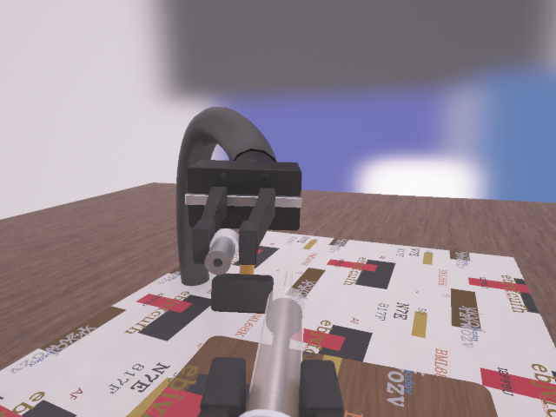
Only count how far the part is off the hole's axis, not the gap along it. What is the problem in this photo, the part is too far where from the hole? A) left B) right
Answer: B
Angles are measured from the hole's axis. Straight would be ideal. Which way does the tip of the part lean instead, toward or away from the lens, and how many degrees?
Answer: Toward the lens, 8°
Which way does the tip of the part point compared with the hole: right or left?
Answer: Right
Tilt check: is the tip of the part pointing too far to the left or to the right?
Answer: right
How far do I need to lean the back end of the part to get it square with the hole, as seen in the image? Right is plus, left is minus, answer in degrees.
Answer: 4°
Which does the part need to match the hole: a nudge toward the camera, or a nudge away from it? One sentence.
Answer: It needs a nudge away from the camera.
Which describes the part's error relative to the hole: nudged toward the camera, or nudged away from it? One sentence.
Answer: It's nudged toward the camera.
